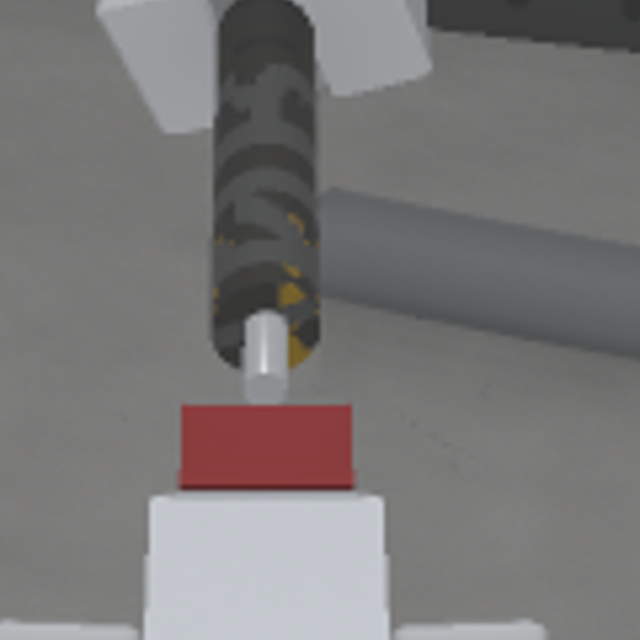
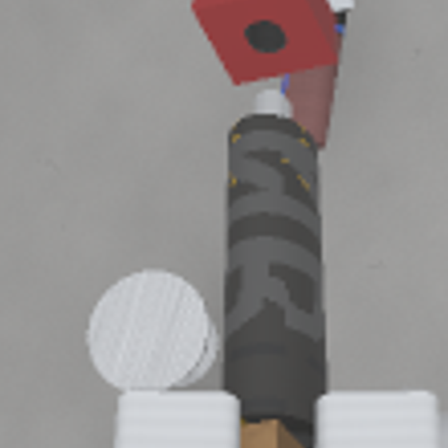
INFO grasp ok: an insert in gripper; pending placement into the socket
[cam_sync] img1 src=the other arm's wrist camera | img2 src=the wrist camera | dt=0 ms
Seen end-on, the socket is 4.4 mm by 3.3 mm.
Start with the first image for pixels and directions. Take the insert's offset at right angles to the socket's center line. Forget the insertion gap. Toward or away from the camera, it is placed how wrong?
Too far away from the camera
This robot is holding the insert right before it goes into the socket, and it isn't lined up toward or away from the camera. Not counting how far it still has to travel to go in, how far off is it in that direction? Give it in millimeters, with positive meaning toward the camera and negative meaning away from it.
-1.6 mm
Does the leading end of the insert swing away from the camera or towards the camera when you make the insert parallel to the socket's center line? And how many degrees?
0°
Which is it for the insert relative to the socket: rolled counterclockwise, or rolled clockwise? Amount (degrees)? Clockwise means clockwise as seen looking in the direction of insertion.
Can't tell exactly from this view: somewhere between 20° clockwise and 12° counterclockwise. A closer look or another angle would help.
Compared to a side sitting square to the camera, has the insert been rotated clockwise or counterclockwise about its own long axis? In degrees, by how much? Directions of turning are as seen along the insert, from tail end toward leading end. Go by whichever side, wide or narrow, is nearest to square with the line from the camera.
Unclear from this view: probably between 9° clockwise and 26° counterclockwise. A closer look or another angle would help.
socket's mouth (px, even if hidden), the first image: x=266, y=456
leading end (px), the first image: x=265, y=390
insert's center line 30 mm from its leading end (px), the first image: x=265, y=76
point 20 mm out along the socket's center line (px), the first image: x=266, y=224
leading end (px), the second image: x=273, y=102
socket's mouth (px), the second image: x=265, y=37
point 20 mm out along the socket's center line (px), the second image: x=266, y=214
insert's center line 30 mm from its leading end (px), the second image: x=275, y=394
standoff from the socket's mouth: 6.6 mm
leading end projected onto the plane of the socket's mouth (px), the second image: x=272, y=48
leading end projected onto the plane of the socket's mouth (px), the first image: x=265, y=471
